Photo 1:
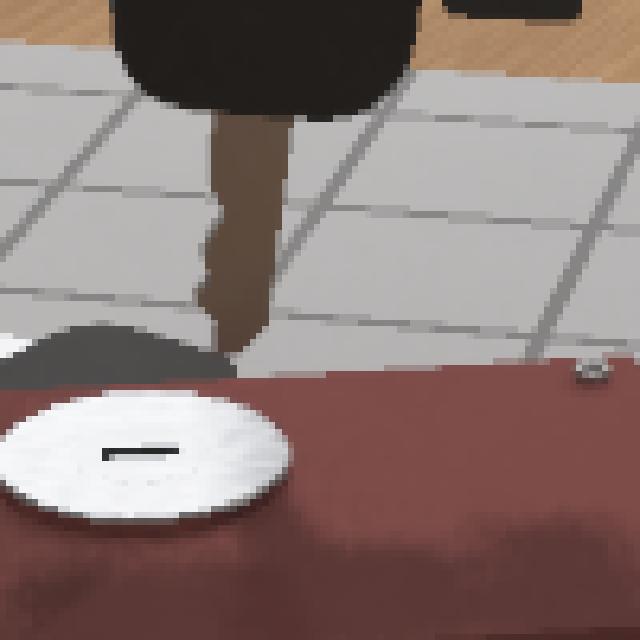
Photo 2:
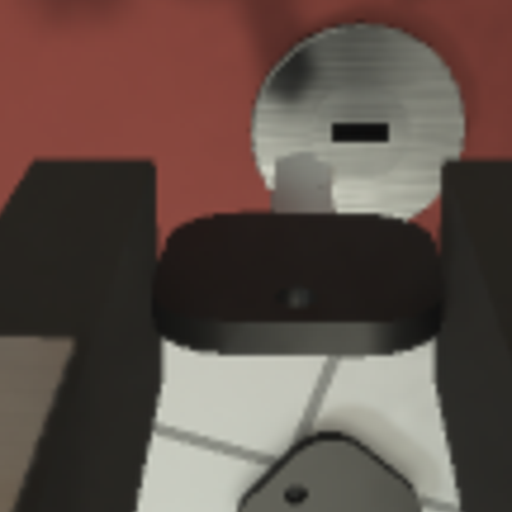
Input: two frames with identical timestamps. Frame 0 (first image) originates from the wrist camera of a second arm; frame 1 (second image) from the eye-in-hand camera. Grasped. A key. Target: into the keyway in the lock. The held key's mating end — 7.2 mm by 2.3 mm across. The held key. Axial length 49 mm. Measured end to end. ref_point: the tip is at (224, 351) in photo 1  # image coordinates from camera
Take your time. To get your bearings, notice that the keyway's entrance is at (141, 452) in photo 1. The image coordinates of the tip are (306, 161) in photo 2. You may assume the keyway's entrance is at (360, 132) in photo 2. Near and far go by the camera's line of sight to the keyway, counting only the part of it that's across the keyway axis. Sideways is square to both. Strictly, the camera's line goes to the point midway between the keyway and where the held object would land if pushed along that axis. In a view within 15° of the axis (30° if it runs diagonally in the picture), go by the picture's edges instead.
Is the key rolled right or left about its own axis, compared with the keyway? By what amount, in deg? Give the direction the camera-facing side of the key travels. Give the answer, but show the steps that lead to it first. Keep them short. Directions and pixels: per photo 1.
Across its tip, its midline runs from (212, 350) to (235, 351)
Matched to the keyway, that would run from (212, 350) to (235, 351)
So it's rolled about 0°
So: 0 degrees
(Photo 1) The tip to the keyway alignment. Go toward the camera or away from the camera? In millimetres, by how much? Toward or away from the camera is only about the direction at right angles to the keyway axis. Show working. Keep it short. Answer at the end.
Photo 1: tip at (224, 351), keyway at (141, 452)
Photo 2: tip at (306, 161), keyway at (360, 132)
Let g be the gap along the axis, d the offset away from photo 1's camera, and s the offset to the right in photo 1
s ≈ 8.0 mm
In photo 1 it looks 8.9 mm out along the axis: 0.91 g + 0.41 d - 0.01 s = 8.9
In photo 2 it looks -0.3 mm out along the axis: 0.3 g + 0.79 d - 0.53 s = -0.3
Solving: g = 9.2 mm, d = 1.5 mm
So: toward, 1.5 mm
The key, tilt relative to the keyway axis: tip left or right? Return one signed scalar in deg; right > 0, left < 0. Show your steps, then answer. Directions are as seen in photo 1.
Tip at (224, 351)
30 mm back along its center line: (263, 19)
If it were straight, that would be at (220, 22)
The difference has a component of 43.6 px right
At about 11.41 px/mm, that's 43.6 / 11.41 = 3.8 mm
Its rear end leans asin(3.8 / 30) = 7° that way, so its tip points left
So: -7
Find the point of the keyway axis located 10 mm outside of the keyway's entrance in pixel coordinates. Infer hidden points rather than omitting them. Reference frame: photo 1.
(138, 351)
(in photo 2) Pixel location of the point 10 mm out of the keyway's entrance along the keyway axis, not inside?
(372, 153)
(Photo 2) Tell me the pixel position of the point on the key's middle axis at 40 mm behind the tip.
(297, 296)
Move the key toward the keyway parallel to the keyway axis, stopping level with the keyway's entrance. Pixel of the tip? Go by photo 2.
(298, 141)
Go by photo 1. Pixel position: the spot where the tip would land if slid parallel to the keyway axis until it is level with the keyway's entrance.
(225, 443)
